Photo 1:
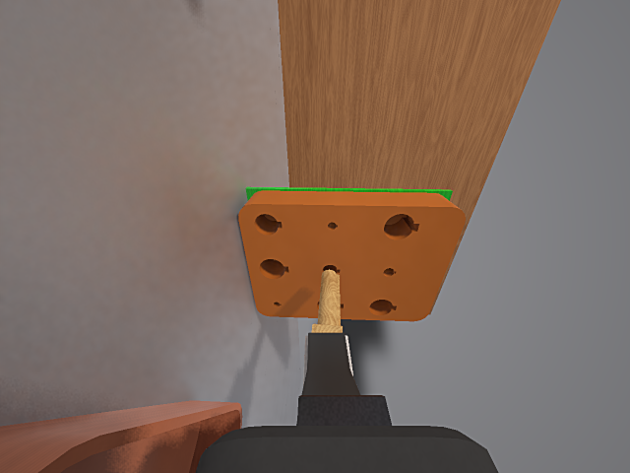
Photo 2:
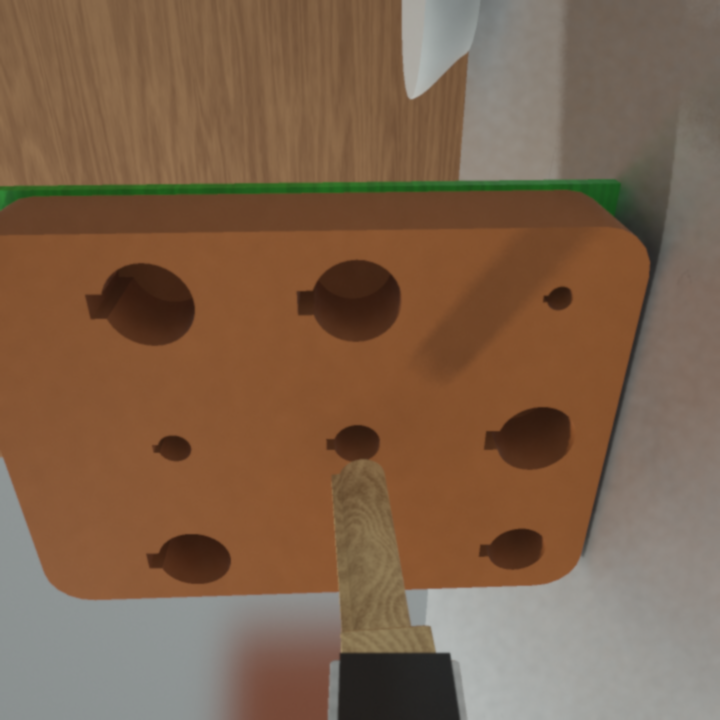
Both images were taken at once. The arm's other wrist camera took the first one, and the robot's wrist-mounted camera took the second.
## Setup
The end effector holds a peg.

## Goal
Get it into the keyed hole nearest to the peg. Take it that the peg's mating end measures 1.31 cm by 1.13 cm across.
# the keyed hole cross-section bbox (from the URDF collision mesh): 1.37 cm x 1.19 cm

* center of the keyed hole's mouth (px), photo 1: [329, 270]
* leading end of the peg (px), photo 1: [329, 275]
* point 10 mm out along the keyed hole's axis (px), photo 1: [330, 279]
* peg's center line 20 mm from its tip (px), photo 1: [328, 295]
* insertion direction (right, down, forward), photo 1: [0.04, -0.51, 0.86]
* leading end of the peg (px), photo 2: [361, 477]
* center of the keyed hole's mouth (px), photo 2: [357, 443]
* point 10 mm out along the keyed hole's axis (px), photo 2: [358, 469]
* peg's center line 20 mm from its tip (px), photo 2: [369, 538]
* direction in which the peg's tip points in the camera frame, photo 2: [-0.08, -0.51, 0.86]
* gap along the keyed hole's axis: 9.3 mm
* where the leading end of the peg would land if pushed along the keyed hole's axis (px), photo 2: [360, 453]
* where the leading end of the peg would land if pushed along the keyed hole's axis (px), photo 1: [329, 267]
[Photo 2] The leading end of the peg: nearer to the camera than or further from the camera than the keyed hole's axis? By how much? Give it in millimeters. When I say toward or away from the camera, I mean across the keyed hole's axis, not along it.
further, 3.1 mm
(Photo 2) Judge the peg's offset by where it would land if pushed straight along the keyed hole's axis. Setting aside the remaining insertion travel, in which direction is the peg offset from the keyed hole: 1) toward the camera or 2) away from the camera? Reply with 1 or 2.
2
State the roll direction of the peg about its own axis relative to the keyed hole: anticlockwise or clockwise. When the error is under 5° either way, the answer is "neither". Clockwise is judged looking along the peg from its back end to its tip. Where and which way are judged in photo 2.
neither
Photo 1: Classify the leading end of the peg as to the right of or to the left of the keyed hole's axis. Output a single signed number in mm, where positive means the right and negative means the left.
-0.7
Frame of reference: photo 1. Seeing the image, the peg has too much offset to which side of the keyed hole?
The left
